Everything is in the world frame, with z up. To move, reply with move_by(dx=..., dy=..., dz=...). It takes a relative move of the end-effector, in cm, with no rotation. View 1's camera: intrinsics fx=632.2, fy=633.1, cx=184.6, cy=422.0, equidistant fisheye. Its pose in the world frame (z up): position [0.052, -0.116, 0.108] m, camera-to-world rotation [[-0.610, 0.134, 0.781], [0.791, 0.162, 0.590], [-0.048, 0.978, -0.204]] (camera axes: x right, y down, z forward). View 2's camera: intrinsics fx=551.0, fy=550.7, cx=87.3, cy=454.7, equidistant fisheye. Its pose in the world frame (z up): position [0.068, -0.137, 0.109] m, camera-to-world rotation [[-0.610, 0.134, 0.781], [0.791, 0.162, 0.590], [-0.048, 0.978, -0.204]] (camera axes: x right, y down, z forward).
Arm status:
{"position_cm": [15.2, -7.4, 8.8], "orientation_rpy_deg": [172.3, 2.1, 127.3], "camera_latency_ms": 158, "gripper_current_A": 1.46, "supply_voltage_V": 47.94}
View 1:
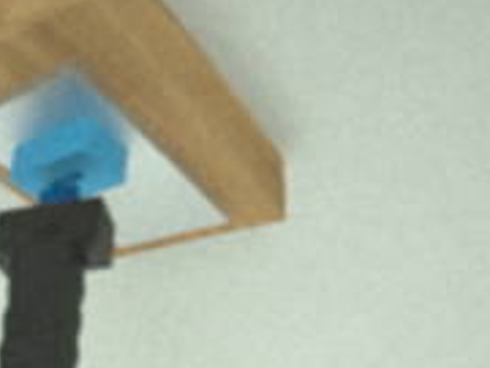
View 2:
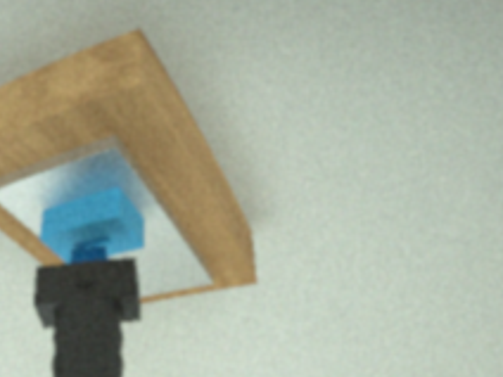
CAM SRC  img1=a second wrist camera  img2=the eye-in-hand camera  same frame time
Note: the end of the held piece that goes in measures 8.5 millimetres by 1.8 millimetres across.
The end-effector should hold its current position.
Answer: move_by(dx=0.0, dy=0.0, dz=0.0)

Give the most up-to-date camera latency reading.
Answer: 158 ms
